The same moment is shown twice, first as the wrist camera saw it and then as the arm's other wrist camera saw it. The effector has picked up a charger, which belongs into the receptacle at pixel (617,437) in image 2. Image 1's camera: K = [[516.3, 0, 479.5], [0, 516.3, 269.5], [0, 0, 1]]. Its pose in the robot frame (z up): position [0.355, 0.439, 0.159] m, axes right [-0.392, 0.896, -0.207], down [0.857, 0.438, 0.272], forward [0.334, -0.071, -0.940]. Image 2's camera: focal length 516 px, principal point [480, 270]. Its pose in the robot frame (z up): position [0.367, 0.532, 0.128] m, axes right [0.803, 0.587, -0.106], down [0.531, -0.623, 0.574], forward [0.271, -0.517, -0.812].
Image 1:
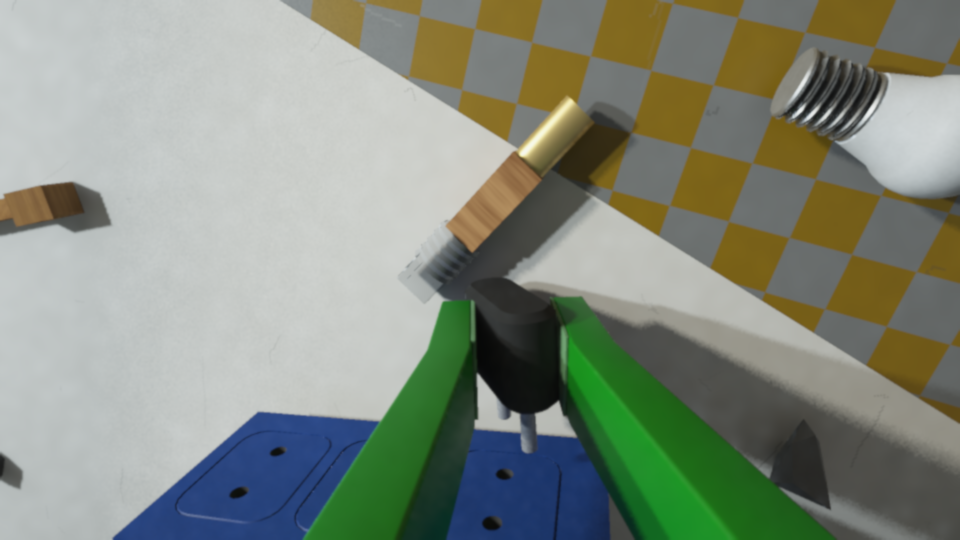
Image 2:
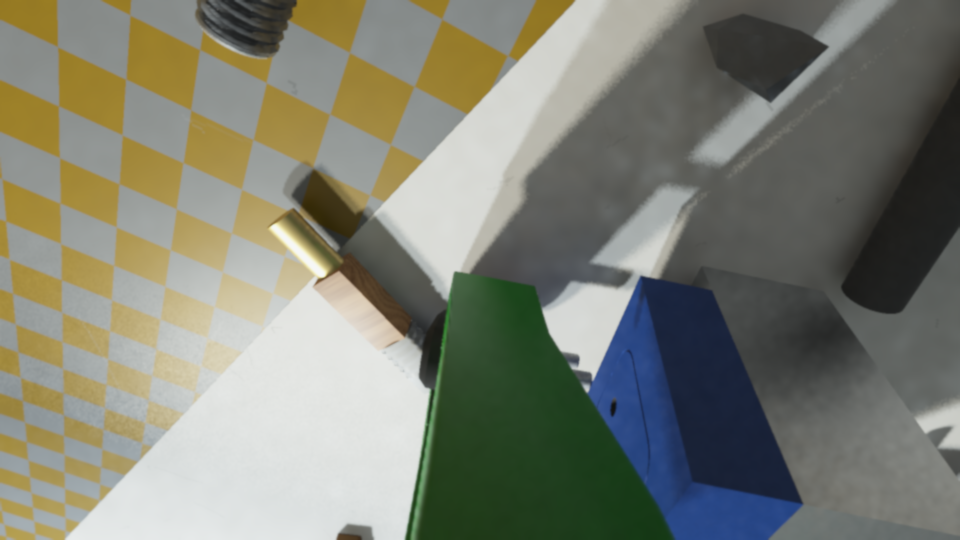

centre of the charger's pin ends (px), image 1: [516, 432]
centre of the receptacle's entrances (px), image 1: [498, 497]
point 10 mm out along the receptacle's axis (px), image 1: [497, 464]
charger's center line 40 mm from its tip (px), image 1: [507, 304]
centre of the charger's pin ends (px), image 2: [584, 370]
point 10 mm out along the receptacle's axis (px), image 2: [578, 429]
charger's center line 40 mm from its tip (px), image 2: [440, 345]
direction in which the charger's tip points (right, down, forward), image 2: [0.99, 0.17, -0.01]
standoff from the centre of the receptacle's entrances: 8 mm
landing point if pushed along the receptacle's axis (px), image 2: [612, 376]
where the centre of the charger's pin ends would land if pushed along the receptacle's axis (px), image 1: [517, 456]

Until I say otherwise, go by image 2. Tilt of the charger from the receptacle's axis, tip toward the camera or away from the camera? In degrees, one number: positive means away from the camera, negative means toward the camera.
-2

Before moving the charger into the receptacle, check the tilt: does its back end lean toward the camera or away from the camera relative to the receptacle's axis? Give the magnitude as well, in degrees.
away, 2 deg

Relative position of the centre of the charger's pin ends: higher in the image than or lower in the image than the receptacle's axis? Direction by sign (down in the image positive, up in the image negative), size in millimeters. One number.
-15

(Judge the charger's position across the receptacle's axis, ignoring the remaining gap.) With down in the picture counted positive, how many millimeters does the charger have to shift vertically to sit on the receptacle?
15 mm

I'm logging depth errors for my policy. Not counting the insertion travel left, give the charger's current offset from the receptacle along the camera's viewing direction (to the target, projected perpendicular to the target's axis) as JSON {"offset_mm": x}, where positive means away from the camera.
{"offset_mm": 11}

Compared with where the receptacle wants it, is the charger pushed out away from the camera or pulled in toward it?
Pushed out

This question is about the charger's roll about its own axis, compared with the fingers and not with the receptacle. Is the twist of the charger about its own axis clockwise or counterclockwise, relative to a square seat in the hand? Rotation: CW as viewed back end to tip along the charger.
counterclockwise

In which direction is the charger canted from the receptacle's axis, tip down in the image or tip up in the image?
up

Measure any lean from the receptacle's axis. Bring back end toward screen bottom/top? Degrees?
Toward screen top, 2°

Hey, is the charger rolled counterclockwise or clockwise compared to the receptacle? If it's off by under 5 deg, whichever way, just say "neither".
counterclockwise

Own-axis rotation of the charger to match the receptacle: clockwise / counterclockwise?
clockwise
